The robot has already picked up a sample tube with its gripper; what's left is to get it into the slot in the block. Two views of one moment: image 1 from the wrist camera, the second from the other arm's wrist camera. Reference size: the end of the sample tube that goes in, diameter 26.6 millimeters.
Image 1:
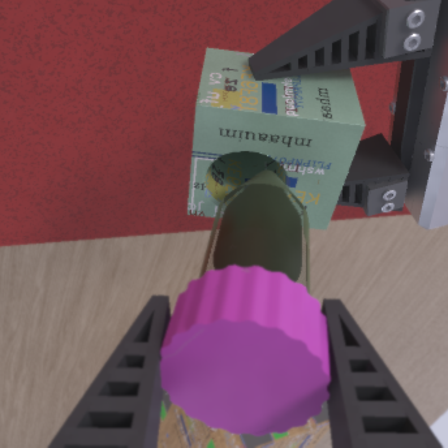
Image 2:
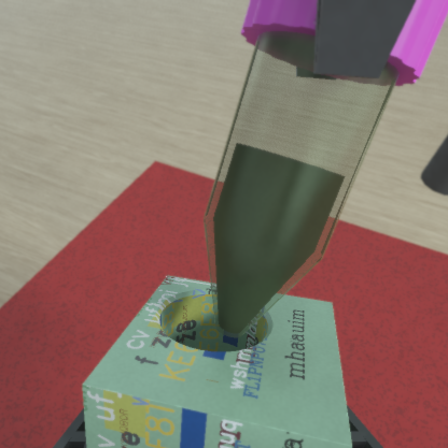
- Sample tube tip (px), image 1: (267,178)
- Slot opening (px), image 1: (245,184)
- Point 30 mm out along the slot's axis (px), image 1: (242,257)
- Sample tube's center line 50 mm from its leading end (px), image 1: (253,290)
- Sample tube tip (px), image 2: (228,329)
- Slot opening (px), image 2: (214,316)
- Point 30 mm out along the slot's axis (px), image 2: (224,201)
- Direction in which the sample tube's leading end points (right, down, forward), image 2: [-0.28, 0.91, 0.32]
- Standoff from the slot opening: 0.001 m
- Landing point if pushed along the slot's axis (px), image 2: (228,334)
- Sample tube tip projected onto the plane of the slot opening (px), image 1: (267,176)
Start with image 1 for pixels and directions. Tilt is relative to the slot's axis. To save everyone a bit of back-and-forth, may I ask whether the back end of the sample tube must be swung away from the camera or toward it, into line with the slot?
Away
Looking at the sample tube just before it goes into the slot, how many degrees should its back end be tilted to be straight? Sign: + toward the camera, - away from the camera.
-12°
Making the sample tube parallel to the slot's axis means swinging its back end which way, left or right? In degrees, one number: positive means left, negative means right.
-4
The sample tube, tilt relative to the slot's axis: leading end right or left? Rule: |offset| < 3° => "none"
Right
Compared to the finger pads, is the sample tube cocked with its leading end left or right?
Right
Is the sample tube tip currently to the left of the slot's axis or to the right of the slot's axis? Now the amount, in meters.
Right, 0.007 m
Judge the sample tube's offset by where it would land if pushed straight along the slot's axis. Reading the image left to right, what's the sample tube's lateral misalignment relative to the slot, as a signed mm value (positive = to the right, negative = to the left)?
+7 mm
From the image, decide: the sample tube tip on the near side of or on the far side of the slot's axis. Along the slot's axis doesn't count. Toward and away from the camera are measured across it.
Near side
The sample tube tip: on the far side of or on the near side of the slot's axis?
Near side
